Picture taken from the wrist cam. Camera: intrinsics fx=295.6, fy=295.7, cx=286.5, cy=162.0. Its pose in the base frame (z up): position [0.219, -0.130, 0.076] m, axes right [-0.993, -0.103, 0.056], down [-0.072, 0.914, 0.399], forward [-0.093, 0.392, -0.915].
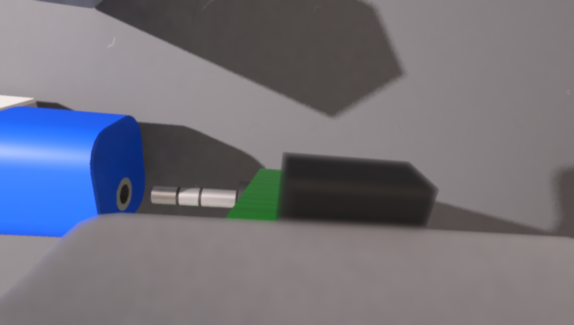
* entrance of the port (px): (124, 194)
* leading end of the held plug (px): (151, 194)
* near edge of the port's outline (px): (119, 193)
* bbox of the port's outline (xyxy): [119, 184, 128, 204]
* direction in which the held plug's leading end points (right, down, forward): [-0.99, -0.07, -0.09]
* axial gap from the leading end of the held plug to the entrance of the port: 9 mm
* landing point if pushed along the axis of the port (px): (125, 192)
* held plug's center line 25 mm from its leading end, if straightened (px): (224, 198)

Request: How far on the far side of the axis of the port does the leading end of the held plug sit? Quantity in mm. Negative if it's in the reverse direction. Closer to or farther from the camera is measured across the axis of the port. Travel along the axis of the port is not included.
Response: 1

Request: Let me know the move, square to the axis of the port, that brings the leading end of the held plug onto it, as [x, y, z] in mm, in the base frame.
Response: [0.0, 0.1, 1.0]

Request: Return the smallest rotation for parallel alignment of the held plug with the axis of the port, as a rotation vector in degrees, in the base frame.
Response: [0, 0, 0]

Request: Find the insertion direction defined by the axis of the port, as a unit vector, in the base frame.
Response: [1.00, 0.00, 0.00]

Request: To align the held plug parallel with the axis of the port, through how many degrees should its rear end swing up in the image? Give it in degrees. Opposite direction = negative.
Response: 0

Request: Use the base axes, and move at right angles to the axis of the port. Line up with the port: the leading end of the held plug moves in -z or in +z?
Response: +z

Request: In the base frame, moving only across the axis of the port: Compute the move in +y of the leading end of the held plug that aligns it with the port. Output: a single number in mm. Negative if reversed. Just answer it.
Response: 0
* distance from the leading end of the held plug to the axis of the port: 1 mm
